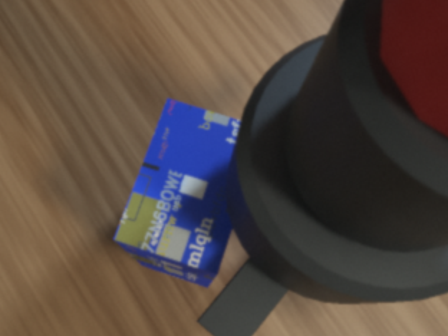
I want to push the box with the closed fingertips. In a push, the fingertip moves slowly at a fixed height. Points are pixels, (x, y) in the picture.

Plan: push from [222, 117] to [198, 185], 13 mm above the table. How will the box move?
It slides along with almost no turn.
